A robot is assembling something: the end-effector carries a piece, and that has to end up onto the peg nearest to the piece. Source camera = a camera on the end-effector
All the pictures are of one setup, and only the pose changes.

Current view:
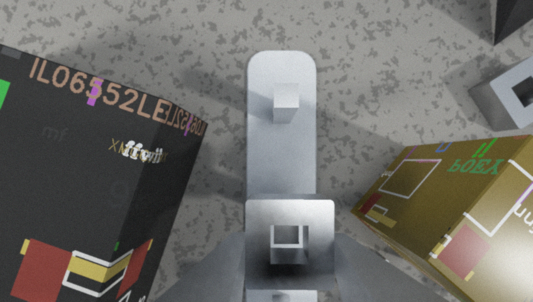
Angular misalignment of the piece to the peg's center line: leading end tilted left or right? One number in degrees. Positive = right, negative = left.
0
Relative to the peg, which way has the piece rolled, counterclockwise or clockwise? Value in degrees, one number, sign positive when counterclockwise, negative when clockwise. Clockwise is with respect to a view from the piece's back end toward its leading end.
0
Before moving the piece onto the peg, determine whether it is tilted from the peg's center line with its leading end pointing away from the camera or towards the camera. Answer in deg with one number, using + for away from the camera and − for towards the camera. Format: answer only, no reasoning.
0
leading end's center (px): (286, 231)
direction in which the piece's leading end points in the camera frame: [0.01, 0.04, 1.00]

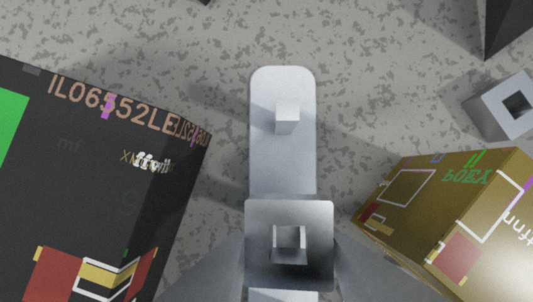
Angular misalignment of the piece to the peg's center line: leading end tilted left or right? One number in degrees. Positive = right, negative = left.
6
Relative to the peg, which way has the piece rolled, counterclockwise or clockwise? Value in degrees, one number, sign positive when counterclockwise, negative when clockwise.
0
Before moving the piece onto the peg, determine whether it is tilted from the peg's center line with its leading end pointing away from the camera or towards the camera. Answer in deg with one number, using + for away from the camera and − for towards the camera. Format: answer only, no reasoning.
-1
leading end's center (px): (289, 231)
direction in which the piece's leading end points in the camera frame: [0.11, 0.03, 0.99]
